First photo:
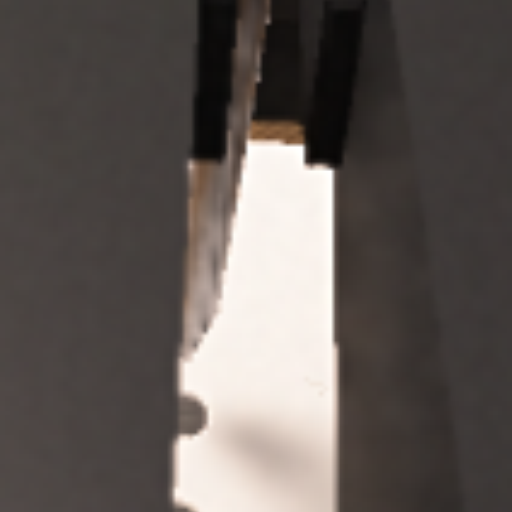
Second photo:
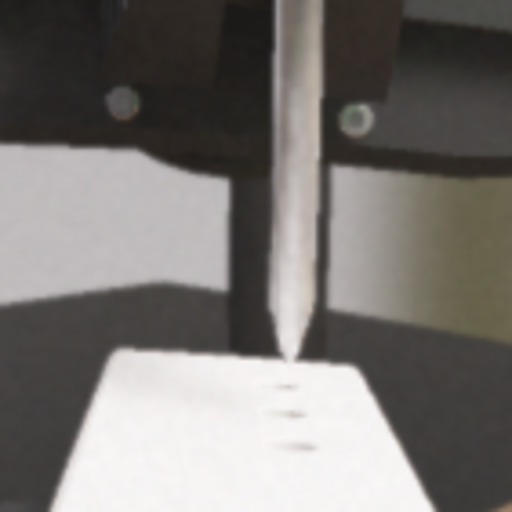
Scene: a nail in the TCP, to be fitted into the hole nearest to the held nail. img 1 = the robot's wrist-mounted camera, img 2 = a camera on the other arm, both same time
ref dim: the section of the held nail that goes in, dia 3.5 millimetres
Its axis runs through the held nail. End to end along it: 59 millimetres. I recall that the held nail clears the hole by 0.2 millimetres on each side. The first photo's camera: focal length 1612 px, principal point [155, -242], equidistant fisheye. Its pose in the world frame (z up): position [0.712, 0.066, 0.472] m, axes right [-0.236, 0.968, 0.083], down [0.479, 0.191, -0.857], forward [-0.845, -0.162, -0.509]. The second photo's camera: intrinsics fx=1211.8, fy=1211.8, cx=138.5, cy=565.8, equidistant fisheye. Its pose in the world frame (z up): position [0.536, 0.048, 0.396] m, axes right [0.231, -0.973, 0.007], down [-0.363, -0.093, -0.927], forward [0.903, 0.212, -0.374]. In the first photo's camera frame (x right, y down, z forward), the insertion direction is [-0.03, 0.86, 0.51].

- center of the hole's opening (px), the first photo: [182, 414]
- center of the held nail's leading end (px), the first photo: [186, 360]
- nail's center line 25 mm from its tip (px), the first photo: [230, 83]
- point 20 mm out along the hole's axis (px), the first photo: [196, 245]
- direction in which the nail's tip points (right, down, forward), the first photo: [-0.11, 0.94, 0.33]
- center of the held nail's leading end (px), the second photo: [289, 364]
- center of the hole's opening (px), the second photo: [283, 411]
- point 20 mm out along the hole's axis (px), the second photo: [302, 180]
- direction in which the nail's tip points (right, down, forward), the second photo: [0.02, 0.84, 0.55]
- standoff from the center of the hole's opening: 0.46 cm
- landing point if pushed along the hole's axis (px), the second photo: [284, 416]
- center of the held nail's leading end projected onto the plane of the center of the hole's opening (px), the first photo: [183, 396]

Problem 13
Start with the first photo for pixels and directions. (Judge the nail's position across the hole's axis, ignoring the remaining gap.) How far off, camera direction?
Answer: 1.8 mm too far from the camera.

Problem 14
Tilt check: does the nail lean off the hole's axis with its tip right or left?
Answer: left

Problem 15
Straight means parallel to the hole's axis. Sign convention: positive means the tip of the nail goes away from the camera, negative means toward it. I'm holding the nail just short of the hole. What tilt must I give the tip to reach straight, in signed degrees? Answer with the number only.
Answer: 12
